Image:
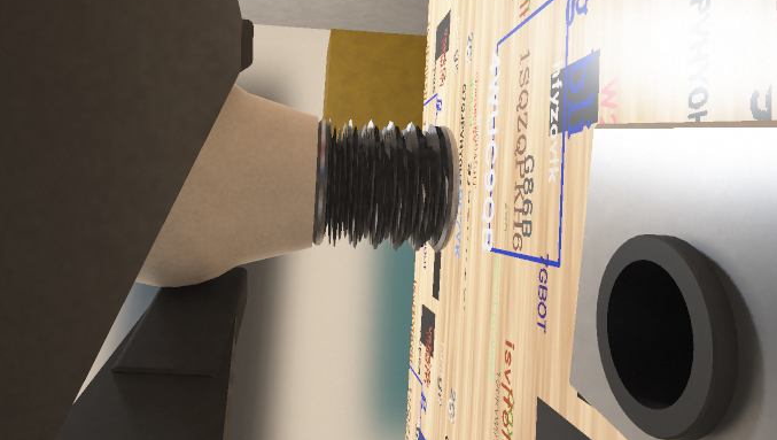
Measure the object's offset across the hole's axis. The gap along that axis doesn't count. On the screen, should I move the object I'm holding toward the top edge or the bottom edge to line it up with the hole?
bottom
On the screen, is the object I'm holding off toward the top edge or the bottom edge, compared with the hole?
top
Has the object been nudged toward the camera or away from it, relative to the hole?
Away from it
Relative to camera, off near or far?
Far
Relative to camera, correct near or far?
Near
